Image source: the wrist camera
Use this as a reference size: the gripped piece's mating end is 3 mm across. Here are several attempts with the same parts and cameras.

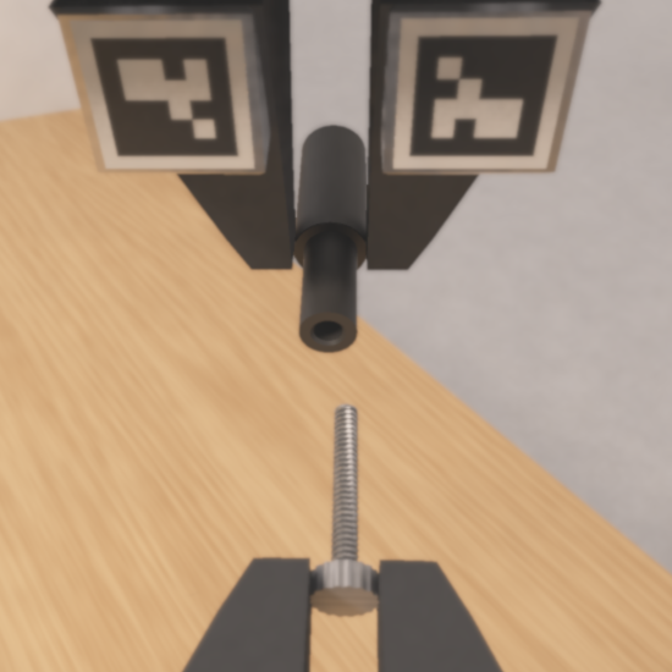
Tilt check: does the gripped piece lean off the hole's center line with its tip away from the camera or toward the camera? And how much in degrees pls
0 degrees
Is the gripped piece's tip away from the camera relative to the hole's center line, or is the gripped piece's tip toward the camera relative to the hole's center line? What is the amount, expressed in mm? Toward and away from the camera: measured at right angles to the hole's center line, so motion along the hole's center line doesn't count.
away, 1.8 mm
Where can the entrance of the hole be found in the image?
[328, 333]

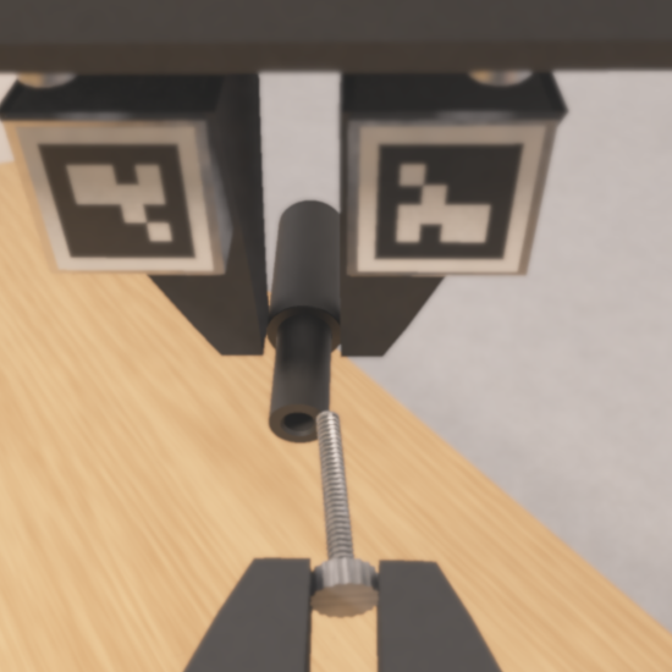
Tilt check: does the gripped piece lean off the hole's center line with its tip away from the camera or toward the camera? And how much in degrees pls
away, 1 degree
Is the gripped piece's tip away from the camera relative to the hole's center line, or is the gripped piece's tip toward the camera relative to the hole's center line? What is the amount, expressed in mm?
toward, 1.9 mm
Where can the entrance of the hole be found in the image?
[298, 424]

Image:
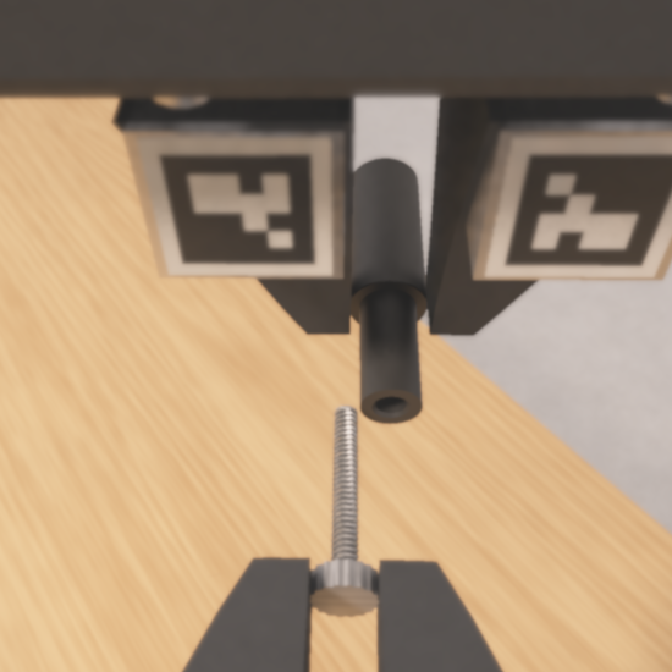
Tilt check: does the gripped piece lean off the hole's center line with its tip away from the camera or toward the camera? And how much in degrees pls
away, 6 degrees
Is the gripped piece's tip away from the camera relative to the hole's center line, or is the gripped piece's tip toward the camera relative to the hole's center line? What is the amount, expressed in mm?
toward, 0.4 mm
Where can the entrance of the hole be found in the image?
[391, 407]
